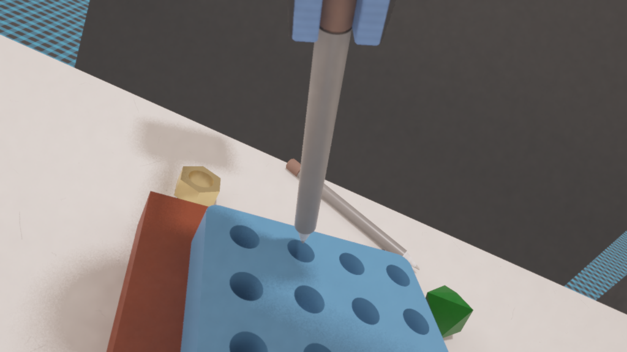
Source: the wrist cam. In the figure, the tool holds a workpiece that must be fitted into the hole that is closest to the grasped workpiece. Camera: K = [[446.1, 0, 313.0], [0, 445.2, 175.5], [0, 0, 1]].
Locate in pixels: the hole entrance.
x=301, y=250

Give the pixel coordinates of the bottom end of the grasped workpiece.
x=302, y=242

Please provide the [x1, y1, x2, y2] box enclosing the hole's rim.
[287, 239, 314, 262]

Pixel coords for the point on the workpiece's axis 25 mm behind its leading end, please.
x=306, y=214

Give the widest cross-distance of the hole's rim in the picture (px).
30 px

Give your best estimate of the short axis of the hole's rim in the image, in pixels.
18 px

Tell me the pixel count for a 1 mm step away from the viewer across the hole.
1.2

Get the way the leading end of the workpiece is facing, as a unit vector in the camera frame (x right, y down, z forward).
[-0.09, 0.64, 0.77]

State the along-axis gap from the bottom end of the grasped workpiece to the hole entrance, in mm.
2.5 mm

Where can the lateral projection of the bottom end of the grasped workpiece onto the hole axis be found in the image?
x=303, y=247

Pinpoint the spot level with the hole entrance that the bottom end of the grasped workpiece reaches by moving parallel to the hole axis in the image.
x=300, y=245

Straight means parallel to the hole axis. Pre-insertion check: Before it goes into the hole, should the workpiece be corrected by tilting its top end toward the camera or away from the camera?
Its top end should be tilted 25° away from the camera.

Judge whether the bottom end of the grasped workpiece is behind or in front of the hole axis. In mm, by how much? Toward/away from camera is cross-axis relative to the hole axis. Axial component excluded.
behind, 3.2 mm

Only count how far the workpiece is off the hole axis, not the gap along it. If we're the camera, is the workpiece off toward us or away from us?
away from us

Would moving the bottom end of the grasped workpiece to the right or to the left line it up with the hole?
right

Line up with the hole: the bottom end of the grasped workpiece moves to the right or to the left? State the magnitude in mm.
right, 1.6 mm

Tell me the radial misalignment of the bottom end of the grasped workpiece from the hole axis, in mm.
3.5 mm
